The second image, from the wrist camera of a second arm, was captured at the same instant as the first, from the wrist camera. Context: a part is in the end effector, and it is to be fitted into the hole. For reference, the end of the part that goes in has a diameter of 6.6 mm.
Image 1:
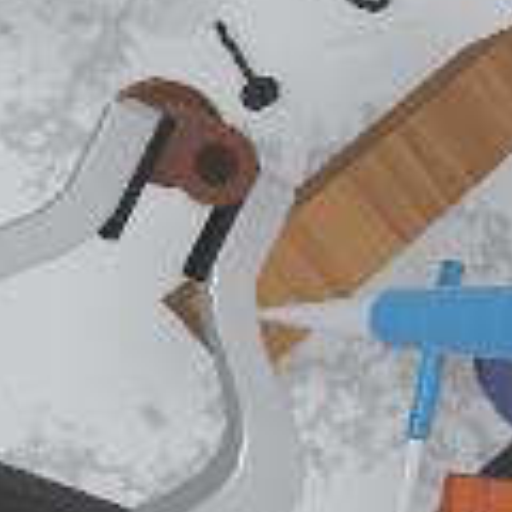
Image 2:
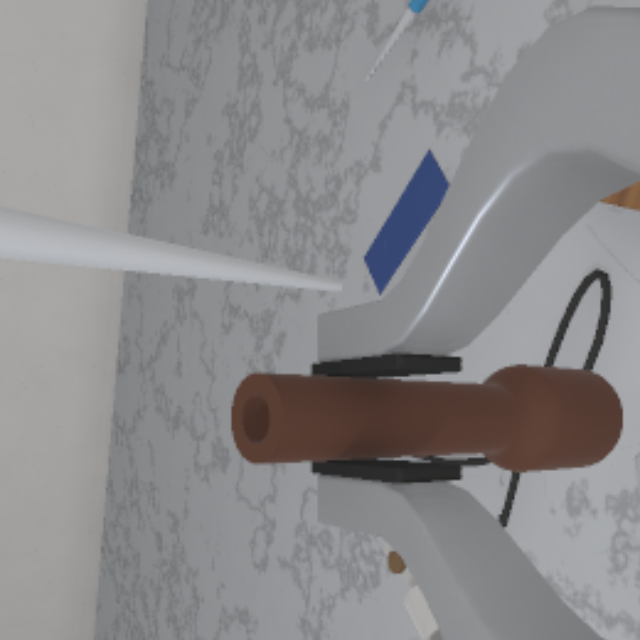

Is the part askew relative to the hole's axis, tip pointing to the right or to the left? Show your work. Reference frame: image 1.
Tip at [256, 313]
50 mm back along its center line: [382, 318]
If it were straight, that would be at [323, 391]
The difference has a component of 65.9 px to the right
At about 7.64 px/mm, that's 65.9 / 7.64 = 8.6 mm
Its tail end leans asin(8.6 / 50) = 10° that way, so its tip points to the left
So: left

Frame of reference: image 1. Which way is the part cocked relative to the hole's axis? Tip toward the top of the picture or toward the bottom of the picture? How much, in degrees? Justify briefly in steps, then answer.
Tip at [256, 313]
50 mm back along its center line: [382, 318]
If it were straight, that would be at [323, 391]
The difference has a component of 63.5 px toward the top of the picture
At about 7.45 px/mm, that's 63.5 / 7.45 = 8.5 mm
Its tail end leans asin(8.5 / 50) = 10° that way, so its tip points toward the bottom of the picture
So: down, 10°

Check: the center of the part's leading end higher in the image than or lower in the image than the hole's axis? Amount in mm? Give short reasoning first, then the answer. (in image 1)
Tip at [256, 313], hole at [216, 164]
Gap along the axis ≈ 0.3 mm
Pushed straight in, it lands at [255, 313]
Its miss has a component of 150.9 px toward the bottom of the picture
Scale that way ≈ 6.15 px/mm
Offset = 150.9 / 6.15 = 24.5 mm
So: lower, 24.5 mm
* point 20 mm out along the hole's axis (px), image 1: [236, 177]
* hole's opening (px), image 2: [255, 418]
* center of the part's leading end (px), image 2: [340, 286]
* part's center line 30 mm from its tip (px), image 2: [89, 246]
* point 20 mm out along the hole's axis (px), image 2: [125, 418]
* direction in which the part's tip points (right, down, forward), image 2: [0.90, 0.06, 0.44]
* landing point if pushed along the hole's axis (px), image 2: [341, 286]
